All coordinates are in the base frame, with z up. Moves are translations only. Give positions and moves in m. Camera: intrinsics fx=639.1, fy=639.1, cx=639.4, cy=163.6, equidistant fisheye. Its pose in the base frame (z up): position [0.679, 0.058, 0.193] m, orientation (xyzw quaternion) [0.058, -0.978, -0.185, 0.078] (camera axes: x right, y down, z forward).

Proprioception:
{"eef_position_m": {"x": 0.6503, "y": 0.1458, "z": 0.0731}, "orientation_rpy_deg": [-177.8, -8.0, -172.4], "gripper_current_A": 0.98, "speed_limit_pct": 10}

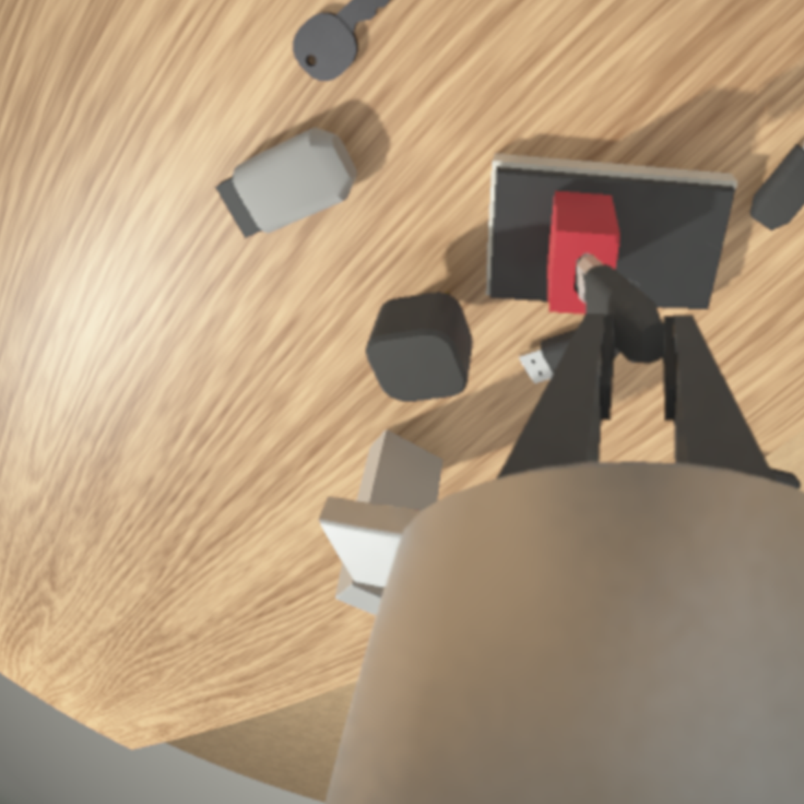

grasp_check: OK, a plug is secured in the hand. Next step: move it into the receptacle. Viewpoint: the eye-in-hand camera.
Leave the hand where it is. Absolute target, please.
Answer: {"x": 0.6503, "y": 0.1458, "z": 0.0731}
